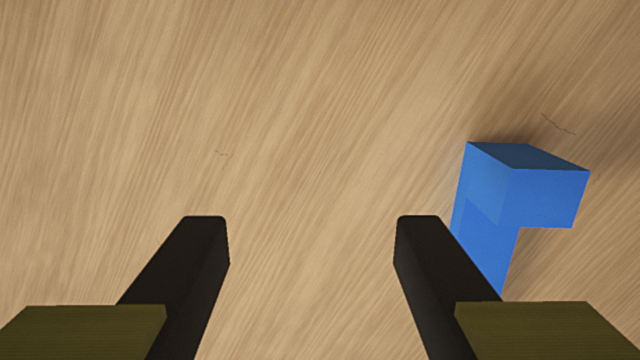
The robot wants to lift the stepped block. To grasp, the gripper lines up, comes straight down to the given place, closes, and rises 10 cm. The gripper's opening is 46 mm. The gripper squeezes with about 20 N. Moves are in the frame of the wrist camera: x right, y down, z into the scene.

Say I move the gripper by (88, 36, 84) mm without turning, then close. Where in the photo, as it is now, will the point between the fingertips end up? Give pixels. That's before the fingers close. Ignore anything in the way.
(482, 281)

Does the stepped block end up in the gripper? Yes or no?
Yes

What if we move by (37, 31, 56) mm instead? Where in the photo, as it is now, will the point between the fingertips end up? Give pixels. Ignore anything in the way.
(398, 287)

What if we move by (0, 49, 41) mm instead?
(314, 343)

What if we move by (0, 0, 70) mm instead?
(315, 214)
